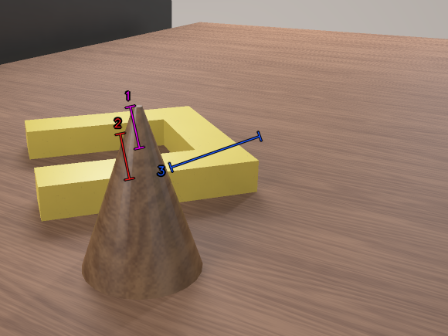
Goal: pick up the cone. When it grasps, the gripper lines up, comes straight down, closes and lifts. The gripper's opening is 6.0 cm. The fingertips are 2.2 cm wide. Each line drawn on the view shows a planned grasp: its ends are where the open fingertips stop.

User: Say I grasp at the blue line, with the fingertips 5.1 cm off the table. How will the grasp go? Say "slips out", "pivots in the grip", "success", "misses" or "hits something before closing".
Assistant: hits something before closing
